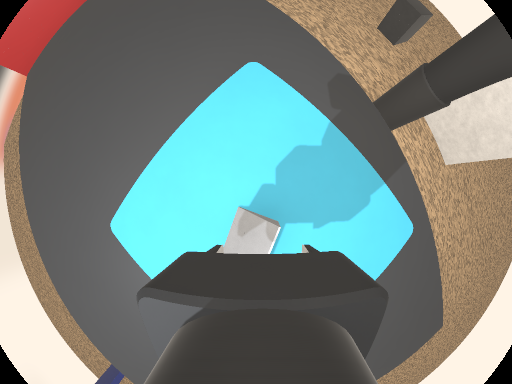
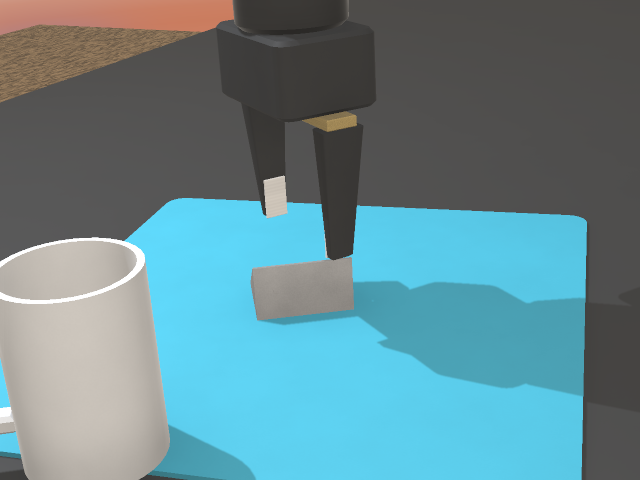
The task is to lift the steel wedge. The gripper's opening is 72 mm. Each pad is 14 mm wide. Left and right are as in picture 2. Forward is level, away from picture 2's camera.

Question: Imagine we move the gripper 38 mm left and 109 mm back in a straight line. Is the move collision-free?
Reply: Yes.
